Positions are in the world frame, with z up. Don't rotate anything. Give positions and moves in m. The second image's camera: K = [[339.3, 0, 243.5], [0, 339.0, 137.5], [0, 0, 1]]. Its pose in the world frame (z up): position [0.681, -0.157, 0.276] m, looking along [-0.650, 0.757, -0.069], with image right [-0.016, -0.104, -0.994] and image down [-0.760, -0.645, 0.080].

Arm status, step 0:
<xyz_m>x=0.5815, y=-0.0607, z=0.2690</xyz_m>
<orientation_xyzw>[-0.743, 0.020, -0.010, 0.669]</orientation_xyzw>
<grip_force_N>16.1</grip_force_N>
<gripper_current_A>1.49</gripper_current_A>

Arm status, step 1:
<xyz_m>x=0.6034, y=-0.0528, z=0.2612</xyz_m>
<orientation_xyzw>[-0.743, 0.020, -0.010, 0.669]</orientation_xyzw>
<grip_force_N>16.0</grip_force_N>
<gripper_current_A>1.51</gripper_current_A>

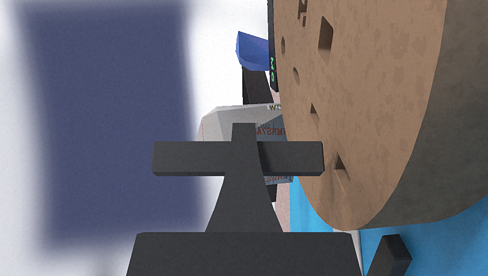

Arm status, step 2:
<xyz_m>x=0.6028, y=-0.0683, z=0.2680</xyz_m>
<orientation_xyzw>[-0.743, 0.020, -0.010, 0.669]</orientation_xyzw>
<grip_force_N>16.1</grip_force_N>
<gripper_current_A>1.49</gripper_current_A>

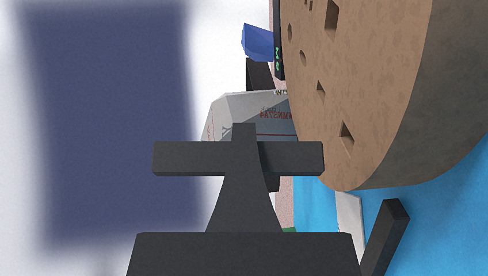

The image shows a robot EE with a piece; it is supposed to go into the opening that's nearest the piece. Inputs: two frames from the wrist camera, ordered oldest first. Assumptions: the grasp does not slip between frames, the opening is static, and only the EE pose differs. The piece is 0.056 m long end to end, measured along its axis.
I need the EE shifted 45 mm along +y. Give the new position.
x=0.6028, y=-0.0233, z=0.2680
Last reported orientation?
[-0.743, 0.020, -0.010, 0.669]
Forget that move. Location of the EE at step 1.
x=0.6034, y=-0.0528, z=0.2612
